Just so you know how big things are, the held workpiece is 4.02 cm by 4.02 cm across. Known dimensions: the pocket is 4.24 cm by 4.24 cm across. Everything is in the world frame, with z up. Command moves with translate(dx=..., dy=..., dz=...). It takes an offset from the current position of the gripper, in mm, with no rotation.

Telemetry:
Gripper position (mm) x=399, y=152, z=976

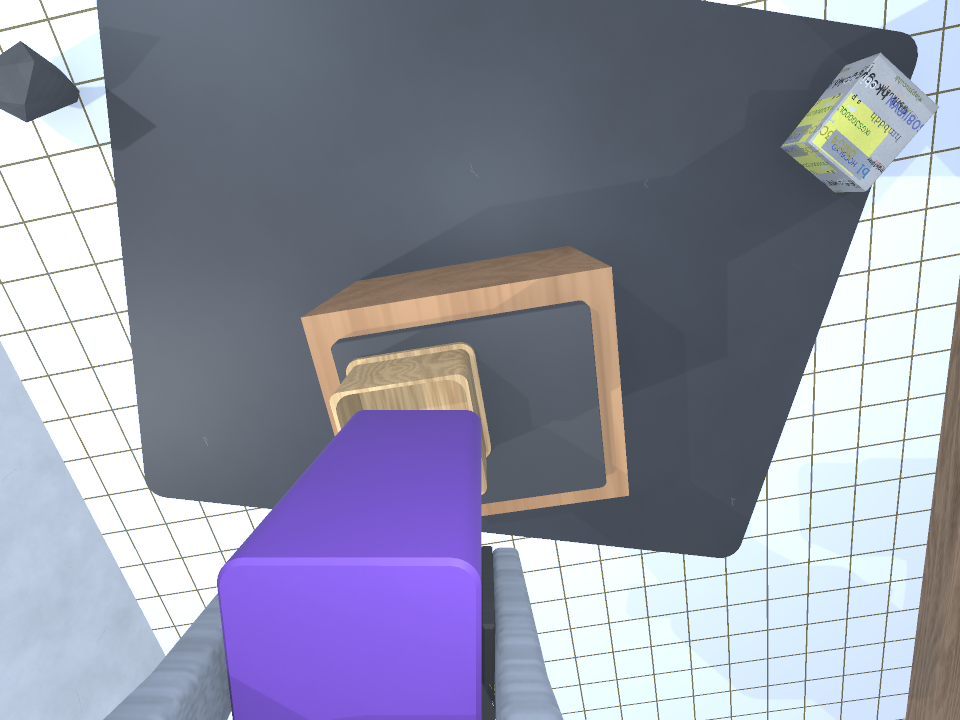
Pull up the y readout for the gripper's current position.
152
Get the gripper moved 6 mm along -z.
translate(dx=0, dy=0, dz=-6)
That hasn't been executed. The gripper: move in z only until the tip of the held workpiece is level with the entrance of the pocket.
translate(dx=0, dy=0, dz=-10)
